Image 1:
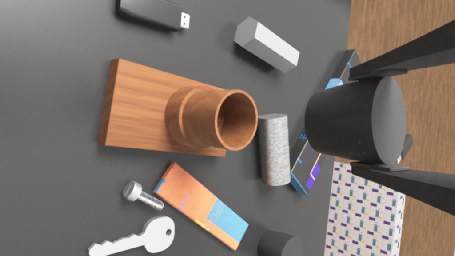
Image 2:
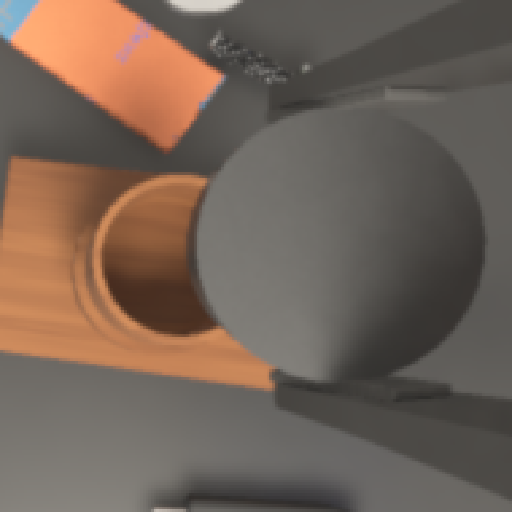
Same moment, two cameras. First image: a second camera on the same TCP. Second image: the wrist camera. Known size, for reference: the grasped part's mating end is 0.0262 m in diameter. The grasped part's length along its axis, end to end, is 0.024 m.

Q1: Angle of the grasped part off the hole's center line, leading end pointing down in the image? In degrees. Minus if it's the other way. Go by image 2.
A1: -5
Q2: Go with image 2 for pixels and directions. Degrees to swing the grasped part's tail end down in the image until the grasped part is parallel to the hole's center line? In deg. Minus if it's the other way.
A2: -5
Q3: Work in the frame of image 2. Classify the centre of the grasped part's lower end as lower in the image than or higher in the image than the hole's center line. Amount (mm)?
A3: Lower, 2.3 mm
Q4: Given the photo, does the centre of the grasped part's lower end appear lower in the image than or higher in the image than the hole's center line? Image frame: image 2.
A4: Lower
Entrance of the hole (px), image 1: (237, 120)
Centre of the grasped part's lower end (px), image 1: (322, 122)
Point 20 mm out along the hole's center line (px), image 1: (270, 123)
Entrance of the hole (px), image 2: (179, 259)
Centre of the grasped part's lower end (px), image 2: (280, 246)
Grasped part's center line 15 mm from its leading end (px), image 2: (314, 245)
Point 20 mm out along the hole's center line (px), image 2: (199, 248)
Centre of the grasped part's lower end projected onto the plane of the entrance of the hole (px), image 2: (210, 272)
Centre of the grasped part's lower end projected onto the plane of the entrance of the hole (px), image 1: (230, 115)
